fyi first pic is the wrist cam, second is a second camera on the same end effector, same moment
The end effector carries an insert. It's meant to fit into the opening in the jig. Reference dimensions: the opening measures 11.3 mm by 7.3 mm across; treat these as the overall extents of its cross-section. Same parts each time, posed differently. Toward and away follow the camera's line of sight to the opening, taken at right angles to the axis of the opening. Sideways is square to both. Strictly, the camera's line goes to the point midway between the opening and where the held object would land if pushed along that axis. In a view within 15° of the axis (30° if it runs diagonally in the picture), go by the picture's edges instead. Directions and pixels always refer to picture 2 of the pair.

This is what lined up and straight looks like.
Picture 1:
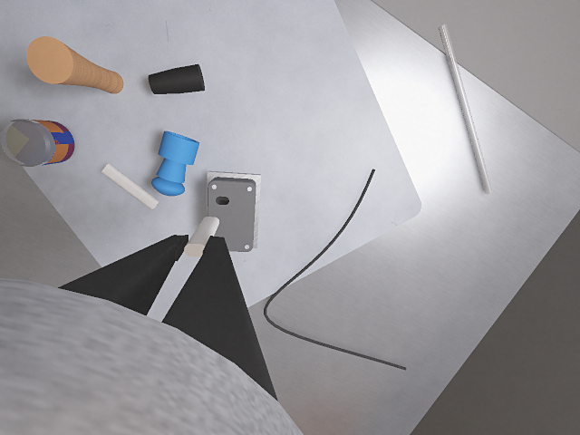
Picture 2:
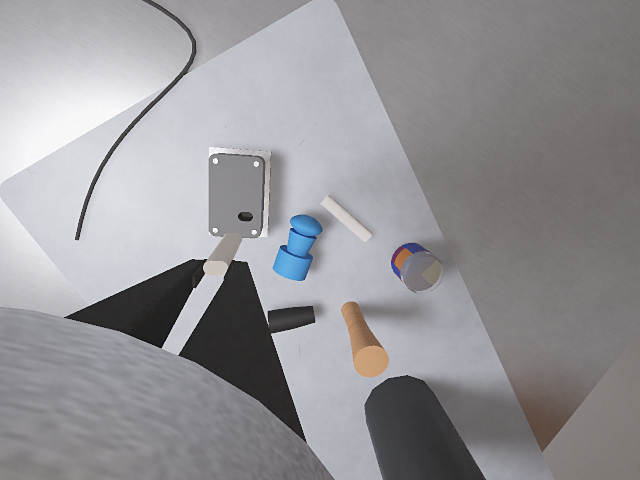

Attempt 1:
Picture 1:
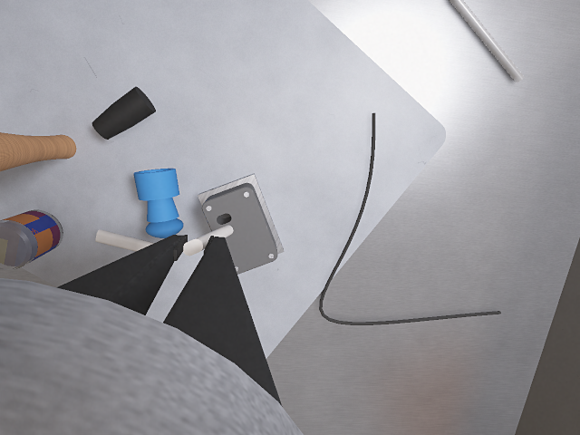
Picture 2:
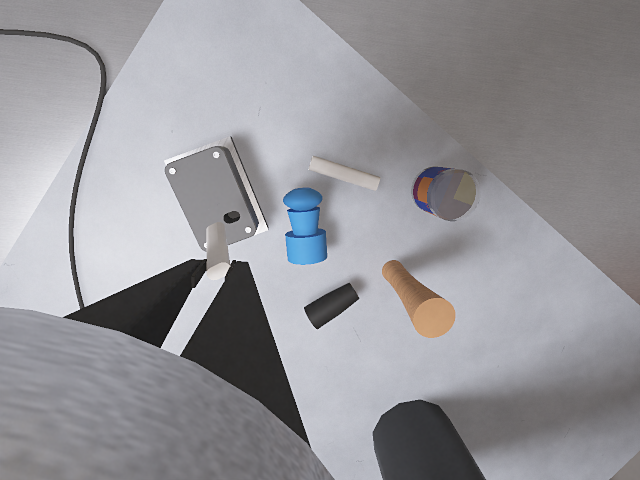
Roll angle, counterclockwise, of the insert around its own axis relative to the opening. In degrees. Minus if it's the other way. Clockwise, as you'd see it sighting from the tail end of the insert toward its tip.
+4
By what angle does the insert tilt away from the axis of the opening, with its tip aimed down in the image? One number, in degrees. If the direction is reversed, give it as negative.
-8
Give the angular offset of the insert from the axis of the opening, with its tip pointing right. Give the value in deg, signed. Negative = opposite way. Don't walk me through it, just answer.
-11
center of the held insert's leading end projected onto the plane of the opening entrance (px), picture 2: [225, 217]
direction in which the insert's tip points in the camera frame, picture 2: [-0.29, -0.38, 0.88]
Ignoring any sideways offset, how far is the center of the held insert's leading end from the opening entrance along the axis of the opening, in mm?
Unclear at this size: roughly 29 to 55 mm. A closer look would settle it.

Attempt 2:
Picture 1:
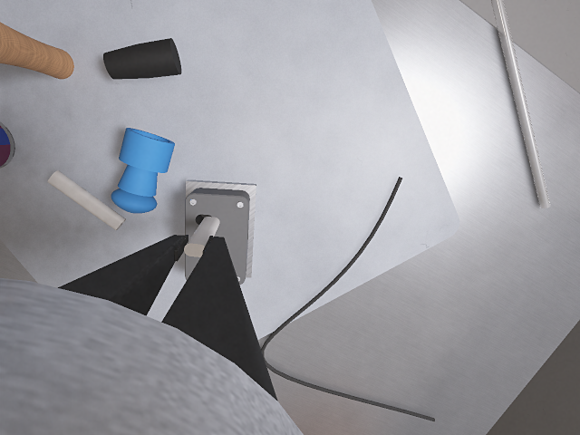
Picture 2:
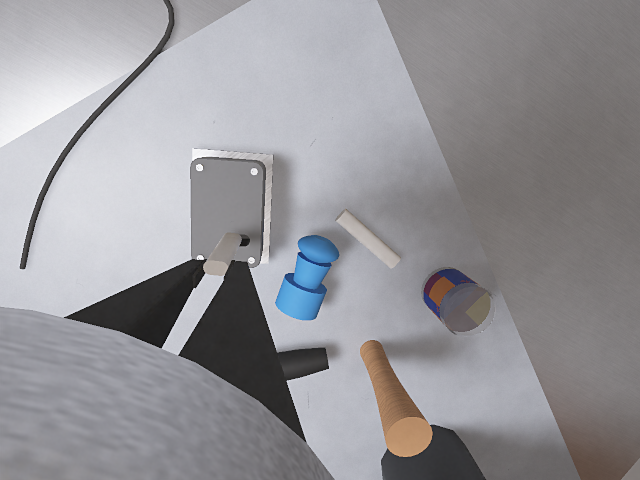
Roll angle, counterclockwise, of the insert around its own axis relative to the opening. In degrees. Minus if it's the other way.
-4
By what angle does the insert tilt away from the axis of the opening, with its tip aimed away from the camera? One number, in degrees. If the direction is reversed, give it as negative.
0
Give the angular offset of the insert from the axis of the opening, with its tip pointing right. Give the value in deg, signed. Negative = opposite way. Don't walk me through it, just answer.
0
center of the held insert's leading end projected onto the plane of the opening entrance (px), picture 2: [232, 238]
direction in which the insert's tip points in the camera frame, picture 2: [-0.10, -0.25, 0.96]
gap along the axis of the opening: 0 mm

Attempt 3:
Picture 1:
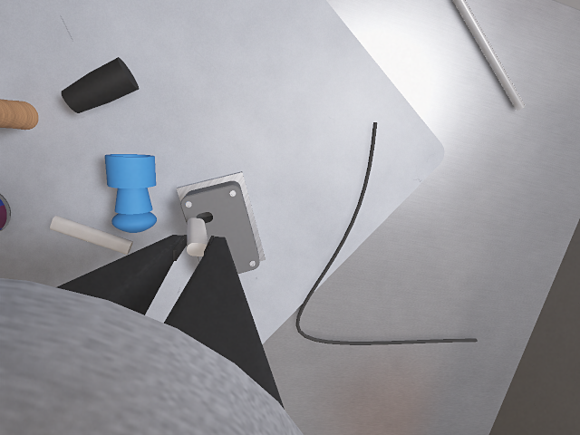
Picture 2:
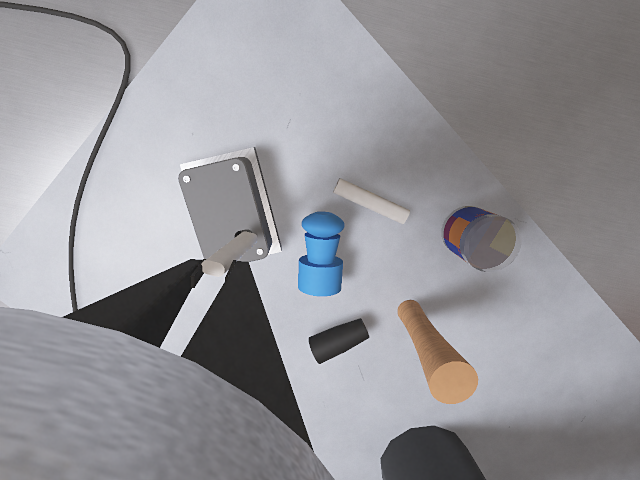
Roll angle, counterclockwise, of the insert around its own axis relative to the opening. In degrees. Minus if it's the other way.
-24
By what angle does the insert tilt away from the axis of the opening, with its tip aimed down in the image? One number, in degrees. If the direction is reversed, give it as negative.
0
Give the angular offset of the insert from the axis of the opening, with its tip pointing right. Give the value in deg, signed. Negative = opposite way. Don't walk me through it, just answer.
+8
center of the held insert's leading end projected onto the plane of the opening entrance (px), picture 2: [251, 234]
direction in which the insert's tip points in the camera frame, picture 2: [0.11, -0.26, 0.96]
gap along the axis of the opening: 9 mm

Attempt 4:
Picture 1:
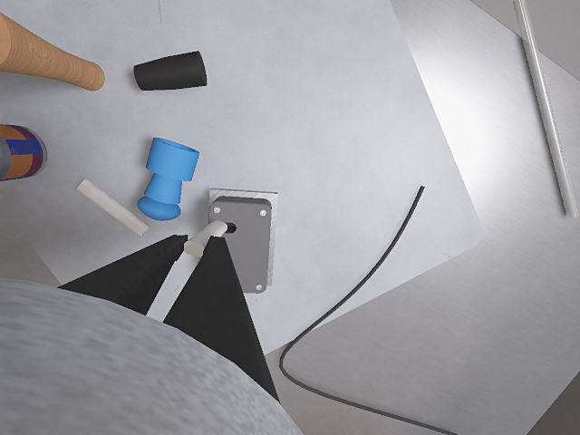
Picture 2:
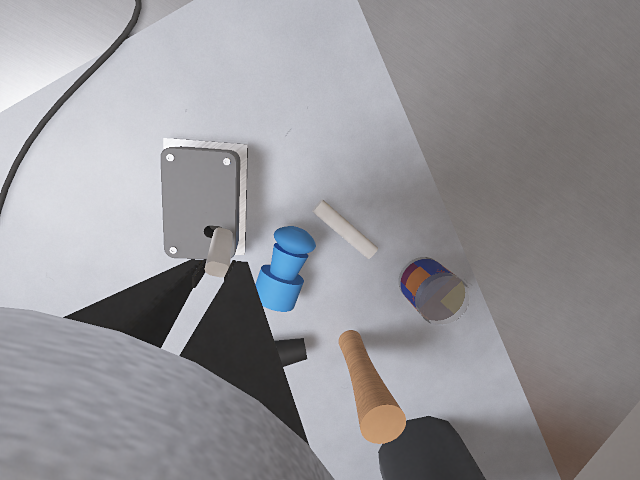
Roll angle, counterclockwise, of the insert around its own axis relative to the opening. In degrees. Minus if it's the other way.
-14
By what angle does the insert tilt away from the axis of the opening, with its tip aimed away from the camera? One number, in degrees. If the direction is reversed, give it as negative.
0
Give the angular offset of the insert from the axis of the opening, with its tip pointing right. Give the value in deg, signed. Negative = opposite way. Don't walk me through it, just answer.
-5
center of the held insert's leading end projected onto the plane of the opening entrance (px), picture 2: [223, 233]
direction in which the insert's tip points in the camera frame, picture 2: [-0.20, -0.31, 0.93]
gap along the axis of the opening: 1 mm
